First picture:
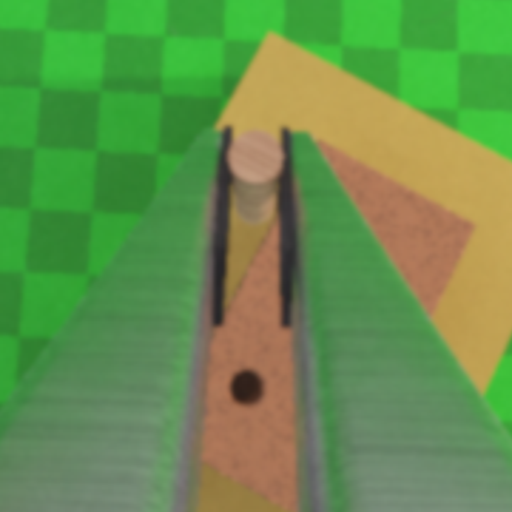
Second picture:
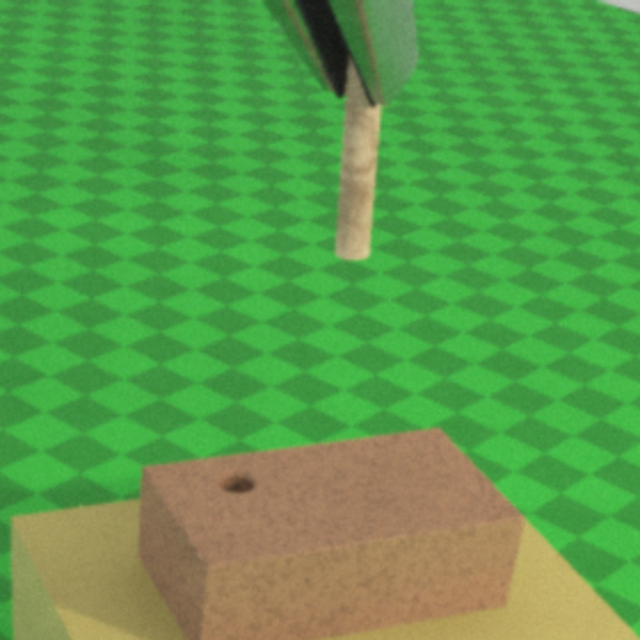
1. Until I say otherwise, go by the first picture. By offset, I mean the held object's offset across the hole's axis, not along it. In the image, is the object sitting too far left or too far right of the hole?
Left
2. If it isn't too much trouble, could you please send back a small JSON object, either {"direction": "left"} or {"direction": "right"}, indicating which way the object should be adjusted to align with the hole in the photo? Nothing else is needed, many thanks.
{"direction": "right"}
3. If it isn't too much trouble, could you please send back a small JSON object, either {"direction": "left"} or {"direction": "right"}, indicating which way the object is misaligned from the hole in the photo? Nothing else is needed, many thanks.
{"direction": "left"}
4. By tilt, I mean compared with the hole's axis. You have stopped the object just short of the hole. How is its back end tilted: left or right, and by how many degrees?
Left, 4°
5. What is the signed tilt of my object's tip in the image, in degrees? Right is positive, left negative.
4°
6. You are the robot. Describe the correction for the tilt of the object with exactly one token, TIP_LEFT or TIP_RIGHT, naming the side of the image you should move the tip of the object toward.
TIP_LEFT
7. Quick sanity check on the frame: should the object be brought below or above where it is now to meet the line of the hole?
Below
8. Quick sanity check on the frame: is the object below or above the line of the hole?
Above
